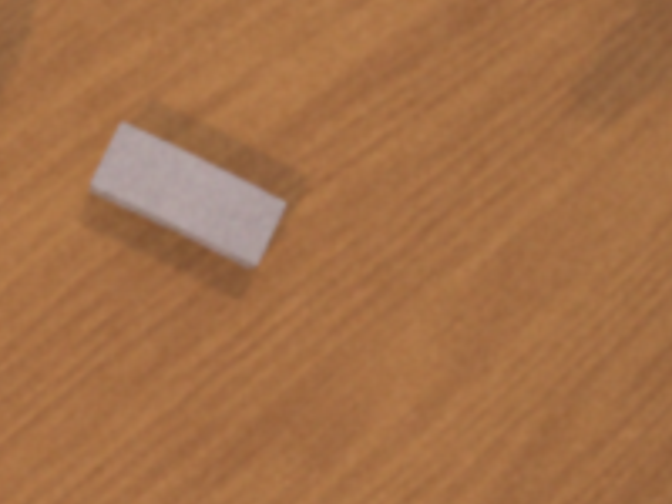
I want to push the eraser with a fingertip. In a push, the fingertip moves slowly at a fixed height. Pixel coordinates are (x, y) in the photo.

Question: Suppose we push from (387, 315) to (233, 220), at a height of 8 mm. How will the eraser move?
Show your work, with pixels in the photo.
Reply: In the photo, it goes mostly left.
The center of mass is at (187, 195).
The push's line passes through the center of mass.
Pushing left, through the center of mass, slides it with almost no turn.
Answer: It slides along with almost no turn.
